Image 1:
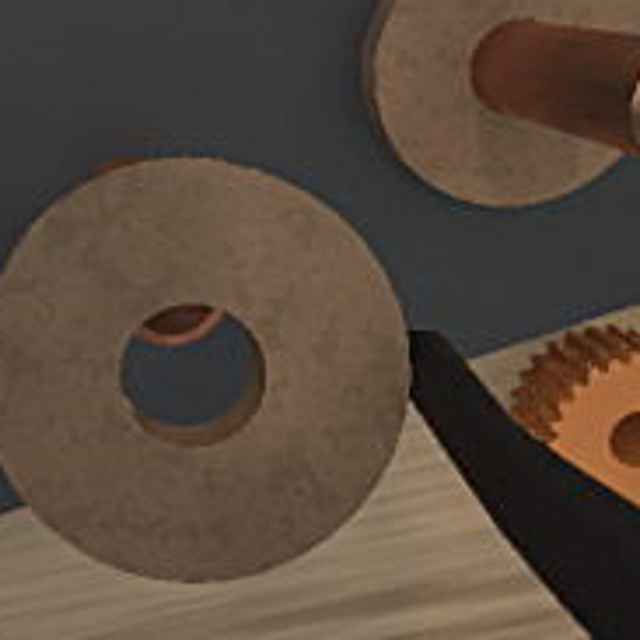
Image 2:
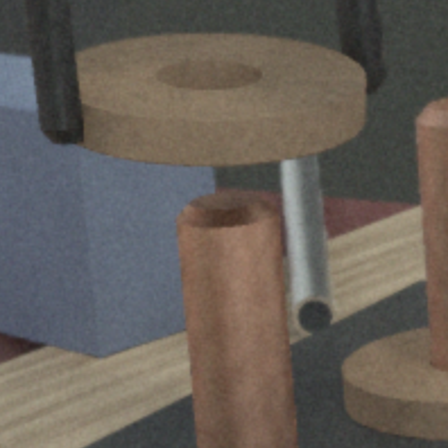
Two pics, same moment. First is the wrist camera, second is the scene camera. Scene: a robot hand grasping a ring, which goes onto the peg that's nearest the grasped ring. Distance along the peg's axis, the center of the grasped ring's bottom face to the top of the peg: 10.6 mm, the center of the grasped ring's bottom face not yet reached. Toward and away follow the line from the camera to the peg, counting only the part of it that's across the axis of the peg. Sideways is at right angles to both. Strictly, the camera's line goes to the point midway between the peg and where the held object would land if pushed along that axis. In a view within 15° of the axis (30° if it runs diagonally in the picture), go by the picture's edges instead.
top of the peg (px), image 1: [173, 294]
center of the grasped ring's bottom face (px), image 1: [182, 358]
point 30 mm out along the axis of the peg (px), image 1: [232, 411]
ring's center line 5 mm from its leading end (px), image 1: [190, 372]
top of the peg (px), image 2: [225, 200]
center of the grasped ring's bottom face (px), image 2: [208, 119]
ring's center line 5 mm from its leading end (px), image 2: [208, 83]
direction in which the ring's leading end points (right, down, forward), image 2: [-0.01, 0.92, 0.40]
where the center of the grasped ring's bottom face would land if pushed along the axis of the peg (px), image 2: [215, 195]
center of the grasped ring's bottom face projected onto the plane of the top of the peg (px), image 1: [166, 322]

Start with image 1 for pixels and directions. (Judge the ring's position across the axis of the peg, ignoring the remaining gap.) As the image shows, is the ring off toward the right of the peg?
No

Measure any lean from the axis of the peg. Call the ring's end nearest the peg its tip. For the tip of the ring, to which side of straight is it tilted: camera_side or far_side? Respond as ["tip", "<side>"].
["tip", "far_side"]

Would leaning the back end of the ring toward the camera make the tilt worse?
Yes

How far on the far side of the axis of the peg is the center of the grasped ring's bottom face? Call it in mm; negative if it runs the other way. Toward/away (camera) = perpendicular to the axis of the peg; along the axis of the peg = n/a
2.7

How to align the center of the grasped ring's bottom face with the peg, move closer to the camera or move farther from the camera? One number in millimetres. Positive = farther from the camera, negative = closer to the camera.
-2.7

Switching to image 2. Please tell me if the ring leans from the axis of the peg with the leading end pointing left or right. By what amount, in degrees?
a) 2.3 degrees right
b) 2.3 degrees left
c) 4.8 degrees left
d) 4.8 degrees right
c

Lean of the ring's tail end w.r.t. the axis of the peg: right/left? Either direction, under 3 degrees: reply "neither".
right
